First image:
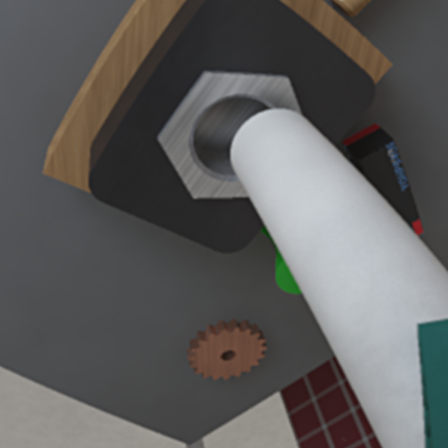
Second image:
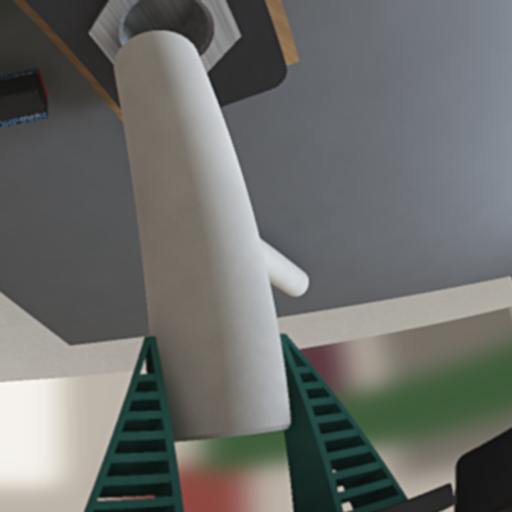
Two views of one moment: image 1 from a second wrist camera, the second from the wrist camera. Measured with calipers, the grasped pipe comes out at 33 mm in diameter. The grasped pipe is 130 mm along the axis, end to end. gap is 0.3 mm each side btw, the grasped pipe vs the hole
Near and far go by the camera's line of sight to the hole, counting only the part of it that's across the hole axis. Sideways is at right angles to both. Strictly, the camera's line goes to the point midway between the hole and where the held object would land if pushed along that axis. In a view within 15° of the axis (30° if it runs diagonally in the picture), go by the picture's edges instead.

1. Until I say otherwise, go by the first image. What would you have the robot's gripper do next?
Swing the grasped pipe's tail end 3° to the left, pivoting on its tip. Shift the grasped pipe 9.5 mm to the left and 6.1 mm nearer to the camera. Then guide it straight in.

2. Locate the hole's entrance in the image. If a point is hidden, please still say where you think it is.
(238, 139)

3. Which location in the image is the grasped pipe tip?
(274, 150)

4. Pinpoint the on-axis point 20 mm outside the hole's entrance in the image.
(251, 164)

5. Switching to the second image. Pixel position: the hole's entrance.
(167, 31)

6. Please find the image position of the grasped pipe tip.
(156, 65)

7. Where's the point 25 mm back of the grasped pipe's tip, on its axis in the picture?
(169, 108)

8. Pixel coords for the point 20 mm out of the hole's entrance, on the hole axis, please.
(178, 59)

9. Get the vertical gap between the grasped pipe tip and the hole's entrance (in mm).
9.6 mm

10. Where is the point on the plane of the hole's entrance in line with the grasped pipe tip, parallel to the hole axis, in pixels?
(152, 52)

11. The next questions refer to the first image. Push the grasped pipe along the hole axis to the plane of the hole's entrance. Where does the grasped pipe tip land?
(267, 139)
